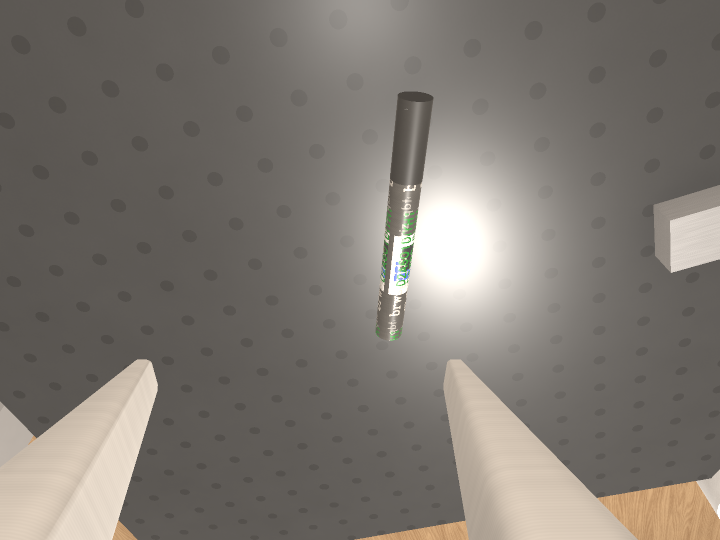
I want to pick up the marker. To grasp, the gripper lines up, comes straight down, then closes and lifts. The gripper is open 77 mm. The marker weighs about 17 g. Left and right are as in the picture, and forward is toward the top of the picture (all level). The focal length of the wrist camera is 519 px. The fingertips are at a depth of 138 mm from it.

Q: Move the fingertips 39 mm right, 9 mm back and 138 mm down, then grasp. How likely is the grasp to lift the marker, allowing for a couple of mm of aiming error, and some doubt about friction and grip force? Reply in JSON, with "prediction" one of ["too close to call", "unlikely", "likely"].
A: {"prediction": "likely"}

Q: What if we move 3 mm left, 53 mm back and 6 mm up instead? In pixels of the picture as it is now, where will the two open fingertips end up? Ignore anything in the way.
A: (177, 507) and (423, 505)

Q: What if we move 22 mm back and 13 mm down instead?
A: (183, 394) and (432, 393)
